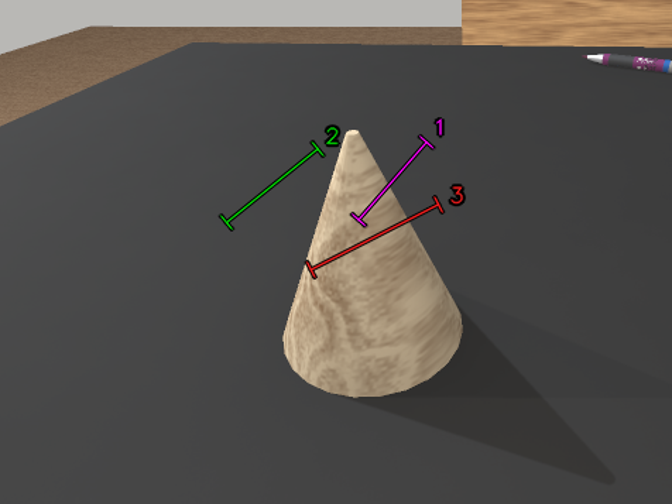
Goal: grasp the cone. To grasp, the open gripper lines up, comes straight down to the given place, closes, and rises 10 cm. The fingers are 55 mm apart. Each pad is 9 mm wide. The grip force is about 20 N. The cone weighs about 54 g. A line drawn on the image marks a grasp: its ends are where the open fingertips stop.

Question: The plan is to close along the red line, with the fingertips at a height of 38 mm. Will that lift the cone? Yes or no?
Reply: Yes
